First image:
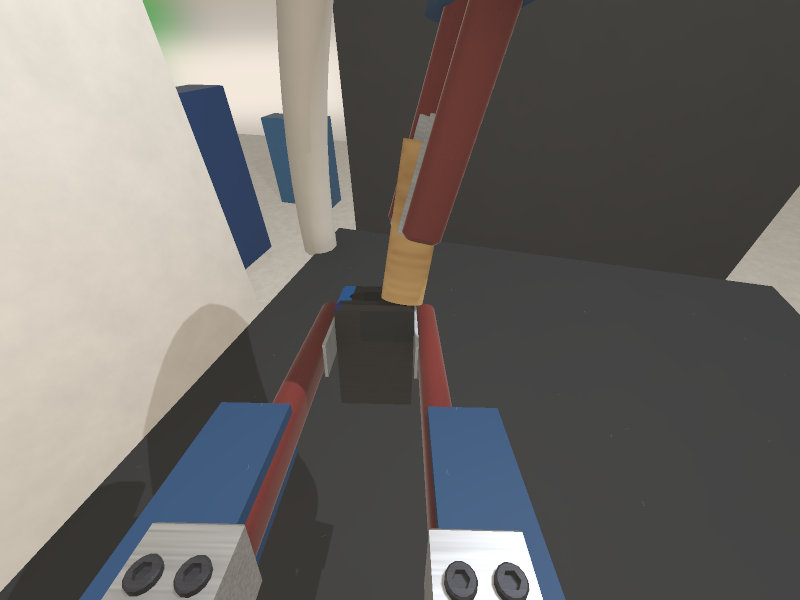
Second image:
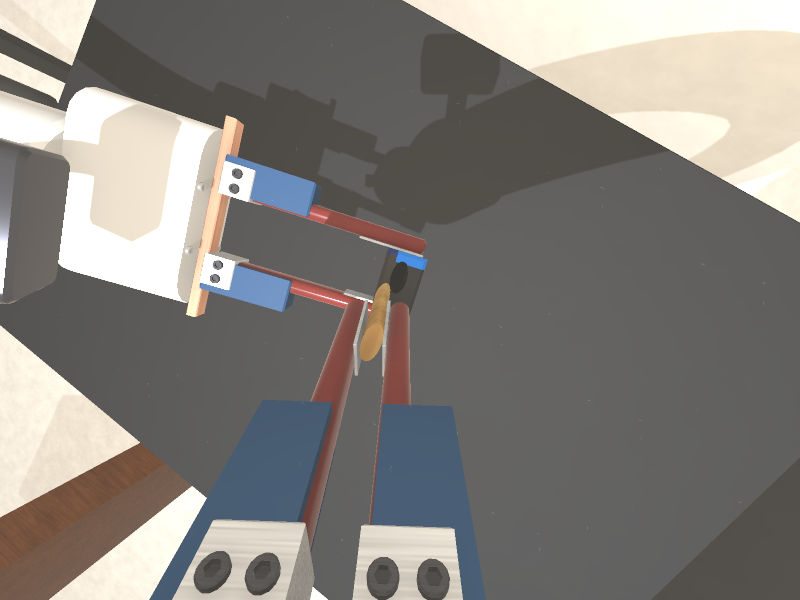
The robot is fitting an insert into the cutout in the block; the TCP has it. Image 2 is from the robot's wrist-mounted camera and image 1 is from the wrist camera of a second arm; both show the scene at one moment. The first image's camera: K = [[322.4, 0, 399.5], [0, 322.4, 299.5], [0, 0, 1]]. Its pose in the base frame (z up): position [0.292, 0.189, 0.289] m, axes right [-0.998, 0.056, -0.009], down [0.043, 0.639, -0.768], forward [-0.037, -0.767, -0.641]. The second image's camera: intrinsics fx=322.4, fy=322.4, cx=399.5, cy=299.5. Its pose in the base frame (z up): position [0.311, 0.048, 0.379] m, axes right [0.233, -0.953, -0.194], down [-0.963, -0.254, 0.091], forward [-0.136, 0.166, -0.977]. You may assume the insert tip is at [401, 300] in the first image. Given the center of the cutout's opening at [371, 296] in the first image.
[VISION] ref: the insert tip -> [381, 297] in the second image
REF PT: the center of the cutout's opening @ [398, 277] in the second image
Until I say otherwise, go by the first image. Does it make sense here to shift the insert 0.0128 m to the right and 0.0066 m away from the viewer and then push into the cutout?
Not yet. That move goes the wrong way. Tilt the insert's rear end 8° to the left, pivoting on its tip. Twist it 3° anticlockwise, as seen from its rear end. Move the insert 0.0128 m to the left and 0.0066 m away from the viewer. Then guide it straight in.
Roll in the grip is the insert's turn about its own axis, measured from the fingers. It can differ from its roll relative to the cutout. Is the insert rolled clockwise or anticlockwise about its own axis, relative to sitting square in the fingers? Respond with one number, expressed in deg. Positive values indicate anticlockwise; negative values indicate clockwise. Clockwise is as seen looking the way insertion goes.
-19
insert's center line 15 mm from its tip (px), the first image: [407, 266]
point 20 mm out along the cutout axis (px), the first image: [370, 251]
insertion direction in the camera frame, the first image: [-0.01, 0.90, 0.43]
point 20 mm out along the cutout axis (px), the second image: [400, 282]
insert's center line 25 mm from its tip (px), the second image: [378, 312]
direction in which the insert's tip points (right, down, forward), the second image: [0.01, -0.31, 0.95]
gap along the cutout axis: 0.0013 m
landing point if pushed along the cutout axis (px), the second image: [381, 296]
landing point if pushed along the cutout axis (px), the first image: [401, 303]
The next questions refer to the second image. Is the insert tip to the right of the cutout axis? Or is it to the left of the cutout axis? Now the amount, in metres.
0.0096 m left
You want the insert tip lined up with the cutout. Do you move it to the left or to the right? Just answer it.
right
